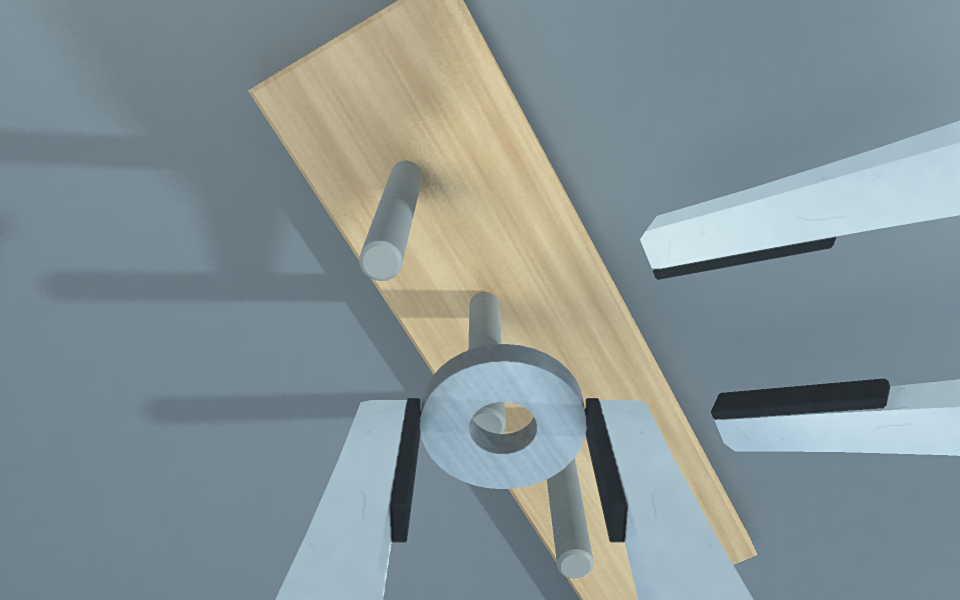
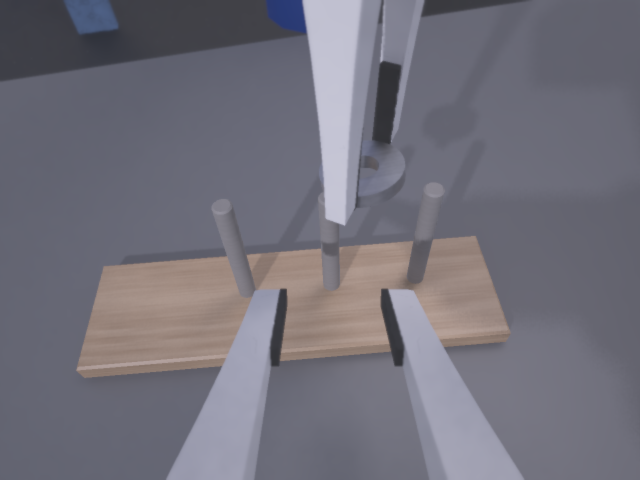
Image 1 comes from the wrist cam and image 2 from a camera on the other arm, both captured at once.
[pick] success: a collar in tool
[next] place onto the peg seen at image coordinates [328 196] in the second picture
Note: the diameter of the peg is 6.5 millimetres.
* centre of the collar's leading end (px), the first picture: (502, 408)
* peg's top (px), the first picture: (485, 426)
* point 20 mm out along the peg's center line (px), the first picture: (486, 501)
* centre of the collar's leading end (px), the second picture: (363, 179)
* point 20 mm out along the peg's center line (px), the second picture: (326, 146)
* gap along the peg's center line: 14.2 mm
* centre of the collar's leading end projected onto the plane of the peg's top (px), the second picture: (361, 213)
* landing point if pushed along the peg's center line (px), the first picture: (500, 362)

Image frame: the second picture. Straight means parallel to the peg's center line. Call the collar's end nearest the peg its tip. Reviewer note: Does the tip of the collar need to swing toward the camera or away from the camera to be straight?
The tip needs to swing 4° away from the camera.

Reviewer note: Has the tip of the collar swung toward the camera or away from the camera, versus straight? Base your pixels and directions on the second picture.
The tip has swung 4° toward the camera.

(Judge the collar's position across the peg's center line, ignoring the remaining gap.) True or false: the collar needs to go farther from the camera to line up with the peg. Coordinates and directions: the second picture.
True

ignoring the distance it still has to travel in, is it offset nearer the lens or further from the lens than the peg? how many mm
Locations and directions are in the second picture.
nearer the lens, 6.7 mm

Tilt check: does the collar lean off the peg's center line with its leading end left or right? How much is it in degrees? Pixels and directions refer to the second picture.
8 degrees right

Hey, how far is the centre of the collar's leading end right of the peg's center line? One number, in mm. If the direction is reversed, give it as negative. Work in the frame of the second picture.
10.0
